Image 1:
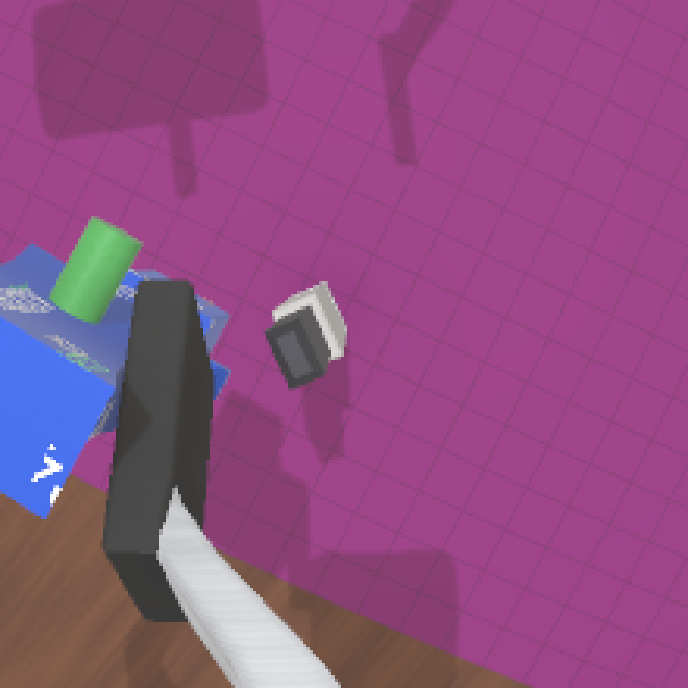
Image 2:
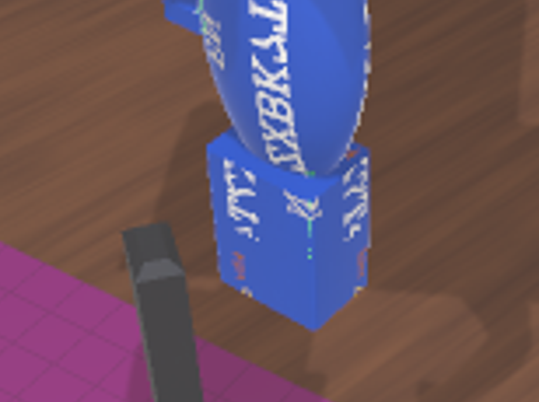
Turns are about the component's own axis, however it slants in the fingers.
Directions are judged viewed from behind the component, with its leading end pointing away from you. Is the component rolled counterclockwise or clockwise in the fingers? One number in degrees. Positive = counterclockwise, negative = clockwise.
-30
